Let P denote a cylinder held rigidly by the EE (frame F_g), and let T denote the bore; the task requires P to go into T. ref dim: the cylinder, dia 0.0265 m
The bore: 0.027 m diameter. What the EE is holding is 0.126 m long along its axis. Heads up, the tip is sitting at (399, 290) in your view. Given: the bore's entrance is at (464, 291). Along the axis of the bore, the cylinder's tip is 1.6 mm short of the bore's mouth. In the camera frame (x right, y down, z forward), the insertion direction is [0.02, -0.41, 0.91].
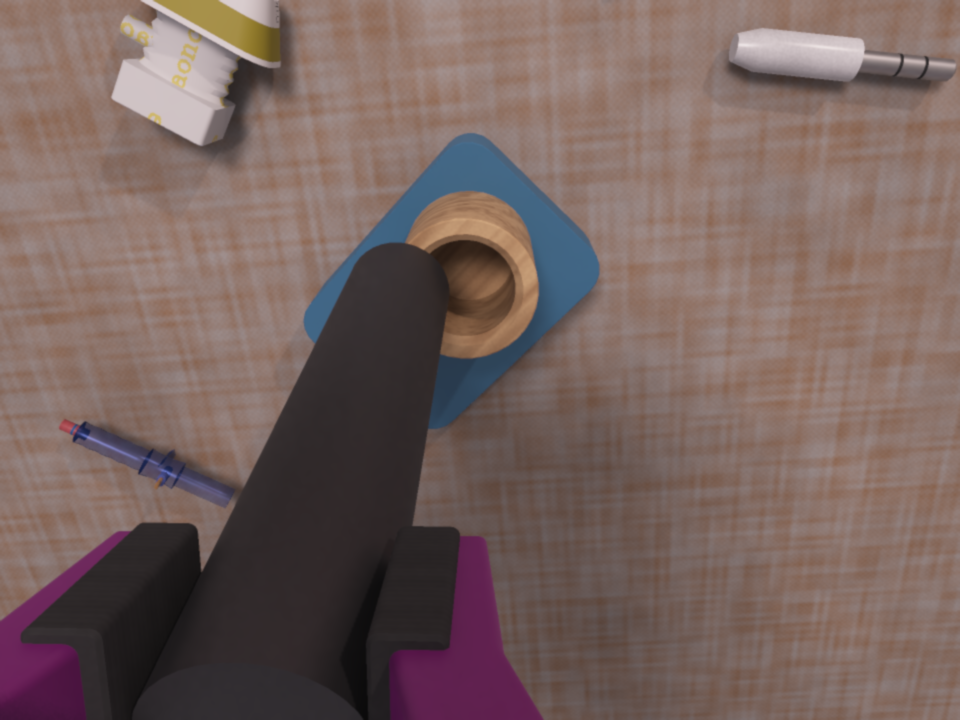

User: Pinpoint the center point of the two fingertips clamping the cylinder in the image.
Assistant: (301, 593)
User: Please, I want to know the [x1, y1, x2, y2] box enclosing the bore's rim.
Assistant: [414, 242, 515, 338]
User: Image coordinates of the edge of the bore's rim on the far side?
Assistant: (452, 337)
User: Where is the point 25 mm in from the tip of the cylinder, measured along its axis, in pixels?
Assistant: (385, 333)
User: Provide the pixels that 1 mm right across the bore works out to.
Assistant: 3.8
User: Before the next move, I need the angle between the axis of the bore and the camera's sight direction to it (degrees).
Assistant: 19
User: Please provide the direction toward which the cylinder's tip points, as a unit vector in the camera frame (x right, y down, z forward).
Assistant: [0.03, -0.48, 0.88]
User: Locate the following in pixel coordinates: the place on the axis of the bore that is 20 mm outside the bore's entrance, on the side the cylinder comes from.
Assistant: (461, 318)
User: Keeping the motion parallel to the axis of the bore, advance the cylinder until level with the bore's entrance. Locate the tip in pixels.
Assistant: (399, 288)
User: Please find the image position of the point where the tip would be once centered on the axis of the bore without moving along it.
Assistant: (464, 293)
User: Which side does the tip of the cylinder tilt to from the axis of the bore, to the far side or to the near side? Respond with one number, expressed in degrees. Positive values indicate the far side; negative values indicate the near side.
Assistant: -5
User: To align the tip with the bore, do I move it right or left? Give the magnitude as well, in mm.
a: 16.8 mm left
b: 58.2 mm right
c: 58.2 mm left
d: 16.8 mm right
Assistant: d
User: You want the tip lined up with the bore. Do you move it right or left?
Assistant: Right
